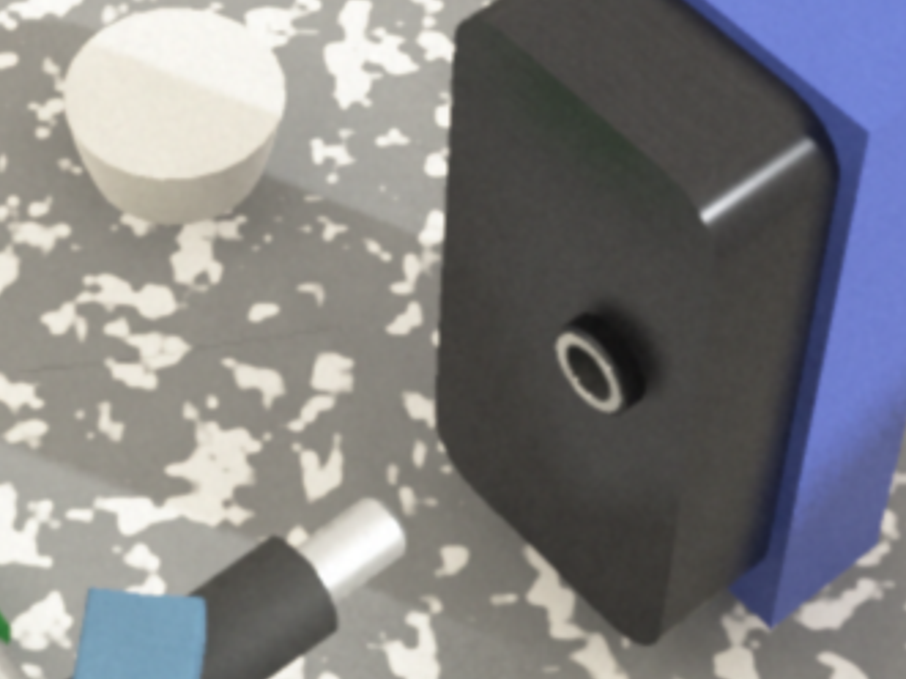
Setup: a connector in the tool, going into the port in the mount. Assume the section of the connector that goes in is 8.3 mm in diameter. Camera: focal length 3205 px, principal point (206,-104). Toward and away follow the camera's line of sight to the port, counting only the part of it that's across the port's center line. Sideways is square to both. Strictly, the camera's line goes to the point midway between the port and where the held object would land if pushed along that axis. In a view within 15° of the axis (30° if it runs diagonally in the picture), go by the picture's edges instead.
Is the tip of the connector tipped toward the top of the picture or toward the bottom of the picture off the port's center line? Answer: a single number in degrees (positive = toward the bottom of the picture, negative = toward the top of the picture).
0
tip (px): (390,521)
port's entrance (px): (588,372)
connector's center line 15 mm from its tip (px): (295,589)
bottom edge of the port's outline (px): (608,400)
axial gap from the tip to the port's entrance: 33.5 mm
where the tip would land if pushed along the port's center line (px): (591,377)
